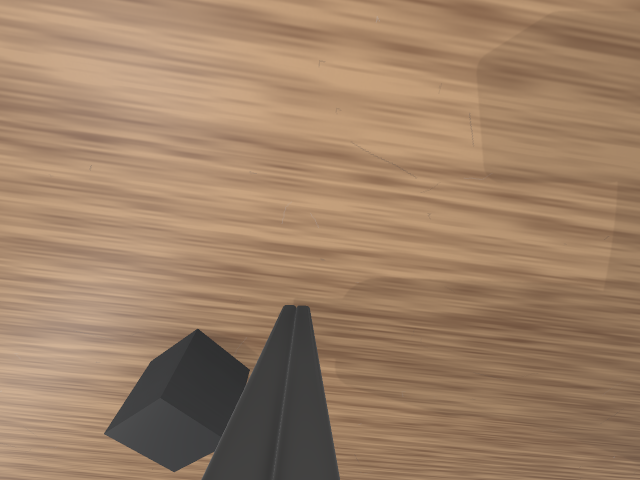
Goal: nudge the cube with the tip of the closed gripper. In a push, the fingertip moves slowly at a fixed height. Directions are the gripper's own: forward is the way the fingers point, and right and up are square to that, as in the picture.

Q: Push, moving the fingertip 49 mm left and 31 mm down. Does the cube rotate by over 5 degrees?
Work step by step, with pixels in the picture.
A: The push goes from [296, 310] to [189, 359].
In the picture, it goes mostly left.
The center of mass is at [186, 397]. Projected to the push's height, it's at [196, 374].
The push's line passes above the center of mass.
Pushing left, above the center of mass, turns it counterclockwise.
Answer: Yes

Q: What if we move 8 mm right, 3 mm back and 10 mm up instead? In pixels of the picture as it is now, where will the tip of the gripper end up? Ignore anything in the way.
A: [317, 296]
